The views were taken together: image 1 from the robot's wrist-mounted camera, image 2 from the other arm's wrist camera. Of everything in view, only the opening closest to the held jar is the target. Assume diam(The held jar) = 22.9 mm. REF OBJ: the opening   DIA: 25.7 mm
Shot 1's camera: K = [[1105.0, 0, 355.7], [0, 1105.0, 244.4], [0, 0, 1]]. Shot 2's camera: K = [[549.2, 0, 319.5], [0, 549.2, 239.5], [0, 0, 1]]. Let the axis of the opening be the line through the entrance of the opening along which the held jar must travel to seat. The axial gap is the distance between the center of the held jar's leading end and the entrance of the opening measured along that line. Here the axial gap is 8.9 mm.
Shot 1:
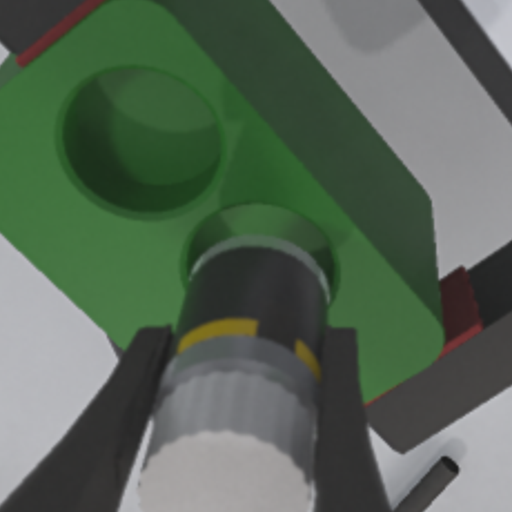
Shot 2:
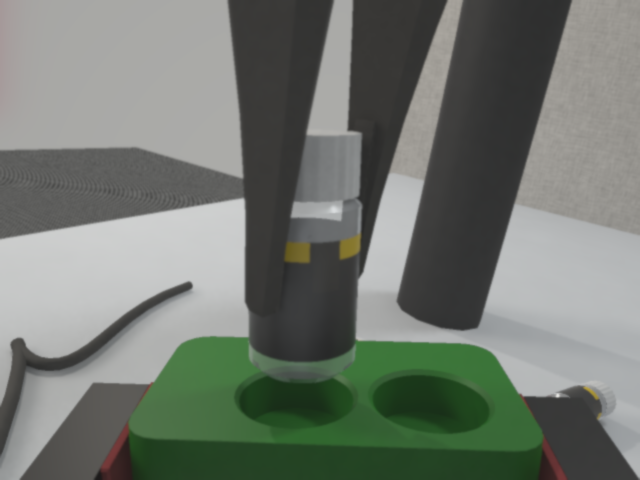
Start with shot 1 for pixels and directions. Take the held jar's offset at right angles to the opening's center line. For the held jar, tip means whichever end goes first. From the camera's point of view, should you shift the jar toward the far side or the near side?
The far side

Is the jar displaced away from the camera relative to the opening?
No
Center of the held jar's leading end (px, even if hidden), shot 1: (259, 289)
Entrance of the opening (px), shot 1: (260, 272)
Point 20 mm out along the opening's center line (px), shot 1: (248, 340)
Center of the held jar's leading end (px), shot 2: (302, 361)
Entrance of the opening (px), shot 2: (296, 393)
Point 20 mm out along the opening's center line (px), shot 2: (296, 309)
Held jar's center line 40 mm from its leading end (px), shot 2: (305, 177)
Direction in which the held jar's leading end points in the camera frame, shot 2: [-0.02, 0.97, 0.24]
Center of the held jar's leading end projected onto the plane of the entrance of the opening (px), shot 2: (301, 398)
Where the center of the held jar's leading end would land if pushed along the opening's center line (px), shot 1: (264, 261)
